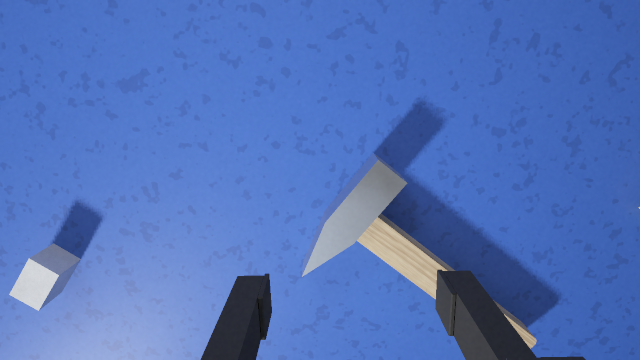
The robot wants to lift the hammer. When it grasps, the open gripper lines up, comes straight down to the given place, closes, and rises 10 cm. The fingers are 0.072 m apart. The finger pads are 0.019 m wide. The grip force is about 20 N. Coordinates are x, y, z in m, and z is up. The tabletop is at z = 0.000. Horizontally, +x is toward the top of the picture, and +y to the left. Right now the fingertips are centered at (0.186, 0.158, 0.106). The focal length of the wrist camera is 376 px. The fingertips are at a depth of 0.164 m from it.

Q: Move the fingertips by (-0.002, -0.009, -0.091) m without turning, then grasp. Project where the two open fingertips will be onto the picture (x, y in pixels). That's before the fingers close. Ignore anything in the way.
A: (302, 221) and (409, 218)

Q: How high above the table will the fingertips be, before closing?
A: 0.015 m

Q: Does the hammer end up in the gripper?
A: Yes.

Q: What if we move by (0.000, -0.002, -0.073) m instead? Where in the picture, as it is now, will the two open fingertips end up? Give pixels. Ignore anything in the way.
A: (290, 229) and (406, 226)

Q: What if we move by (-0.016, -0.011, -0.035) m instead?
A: (301, 283) and (435, 280)

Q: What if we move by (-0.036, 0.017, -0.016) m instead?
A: (243, 339) and (386, 336)
